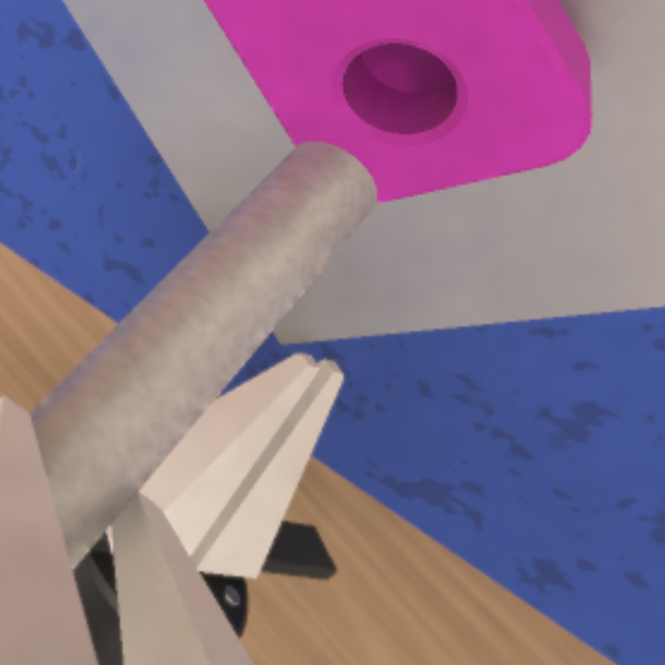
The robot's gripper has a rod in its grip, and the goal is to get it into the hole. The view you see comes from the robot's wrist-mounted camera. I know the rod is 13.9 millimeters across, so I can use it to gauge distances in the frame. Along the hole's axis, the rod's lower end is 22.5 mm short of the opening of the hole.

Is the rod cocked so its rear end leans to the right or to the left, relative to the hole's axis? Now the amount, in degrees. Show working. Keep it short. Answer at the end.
Tip at [332, 177]
50 mm back along its center line: [127, 402]
If it were straight, that would be at [225, 423]
The difference has a component of 104.3 px to the left
At about 9.73 px/mm, that's 104.3 / 9.73 = 10.7 mm
Its rear end leans asin(10.7 / 50) = 12° that way, so its tip points to the right
So: 12° left

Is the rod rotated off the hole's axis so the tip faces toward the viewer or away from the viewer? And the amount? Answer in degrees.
10° toward

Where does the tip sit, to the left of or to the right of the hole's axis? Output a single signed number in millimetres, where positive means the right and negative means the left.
-3.8

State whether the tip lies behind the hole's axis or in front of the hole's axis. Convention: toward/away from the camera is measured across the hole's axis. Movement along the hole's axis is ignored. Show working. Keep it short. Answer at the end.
Tip at [332, 177], hole at [396, 93]
Gap along the axis ≈ 22.5 mm
Pushed straight in, it lands at [362, 110]
Its miss has a component of 26.9 px away from the viewer
Scale that way ≈ 5.15 px/mm
Offset = 26.9 / 5.15 = 5.2 mm
So: behind
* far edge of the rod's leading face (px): [324, 204]
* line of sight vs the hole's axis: 28°
